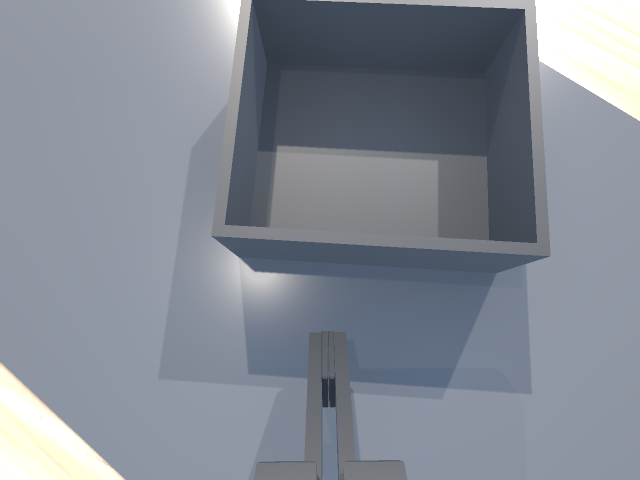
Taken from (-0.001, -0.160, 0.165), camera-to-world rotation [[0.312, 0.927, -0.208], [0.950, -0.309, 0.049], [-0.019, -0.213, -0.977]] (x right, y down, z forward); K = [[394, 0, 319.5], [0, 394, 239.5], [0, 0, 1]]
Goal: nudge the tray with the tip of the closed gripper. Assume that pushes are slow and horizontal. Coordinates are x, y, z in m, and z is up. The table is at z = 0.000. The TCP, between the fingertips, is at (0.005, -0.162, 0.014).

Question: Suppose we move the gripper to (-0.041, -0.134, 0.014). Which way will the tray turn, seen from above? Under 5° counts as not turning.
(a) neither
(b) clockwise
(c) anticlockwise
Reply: a
